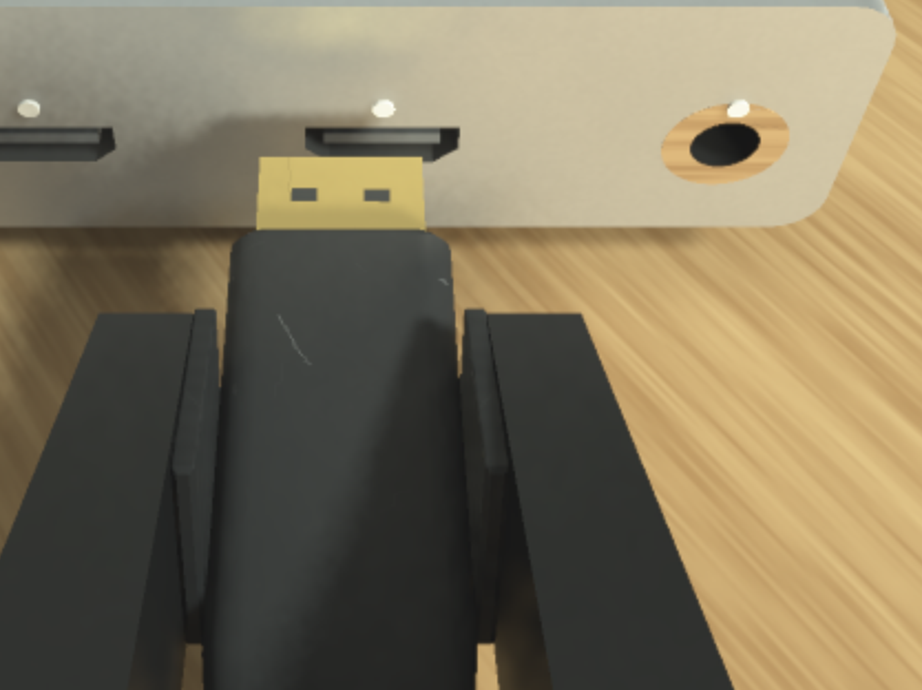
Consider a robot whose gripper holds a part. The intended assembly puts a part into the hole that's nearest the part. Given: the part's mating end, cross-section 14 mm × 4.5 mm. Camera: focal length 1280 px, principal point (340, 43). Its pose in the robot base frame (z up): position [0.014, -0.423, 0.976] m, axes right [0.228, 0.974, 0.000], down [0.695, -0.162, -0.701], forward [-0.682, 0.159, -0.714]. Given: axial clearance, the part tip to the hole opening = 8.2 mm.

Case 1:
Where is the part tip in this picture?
(340, 170)

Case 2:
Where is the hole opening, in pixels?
(381, 144)

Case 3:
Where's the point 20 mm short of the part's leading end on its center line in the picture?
(340, 377)

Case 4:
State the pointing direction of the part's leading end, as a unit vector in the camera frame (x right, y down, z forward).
[0.00, -0.73, 0.68]

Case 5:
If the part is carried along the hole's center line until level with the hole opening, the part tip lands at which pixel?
(340, 101)

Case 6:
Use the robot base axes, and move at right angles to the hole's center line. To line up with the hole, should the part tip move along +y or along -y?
+y

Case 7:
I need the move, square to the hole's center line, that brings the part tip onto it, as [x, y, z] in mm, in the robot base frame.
[0.9, 3.8, -6.2]

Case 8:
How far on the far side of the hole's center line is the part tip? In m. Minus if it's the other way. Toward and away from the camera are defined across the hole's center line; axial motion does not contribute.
-0.0063

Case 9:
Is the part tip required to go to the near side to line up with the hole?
no

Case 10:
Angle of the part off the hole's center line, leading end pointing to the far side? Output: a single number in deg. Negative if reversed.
-2

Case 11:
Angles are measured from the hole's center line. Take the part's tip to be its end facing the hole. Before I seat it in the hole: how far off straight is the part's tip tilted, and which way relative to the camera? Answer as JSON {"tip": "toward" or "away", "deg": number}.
{"tip": "toward", "deg": 2}

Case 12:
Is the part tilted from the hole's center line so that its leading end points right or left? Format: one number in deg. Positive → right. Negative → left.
0

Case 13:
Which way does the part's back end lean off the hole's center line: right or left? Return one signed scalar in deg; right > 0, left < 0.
0
